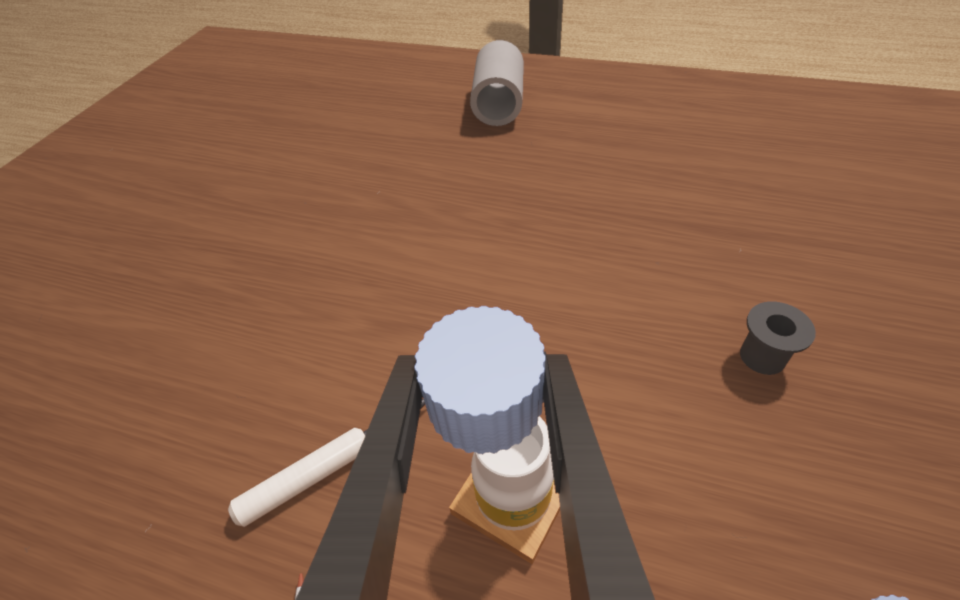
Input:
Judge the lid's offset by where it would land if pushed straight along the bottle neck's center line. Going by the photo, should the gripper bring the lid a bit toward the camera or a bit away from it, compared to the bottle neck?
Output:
A bit away from the camera, 8.2 mm.

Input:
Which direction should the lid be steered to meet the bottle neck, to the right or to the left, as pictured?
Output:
It should be steered to the right.

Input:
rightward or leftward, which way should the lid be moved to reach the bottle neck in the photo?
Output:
rightward
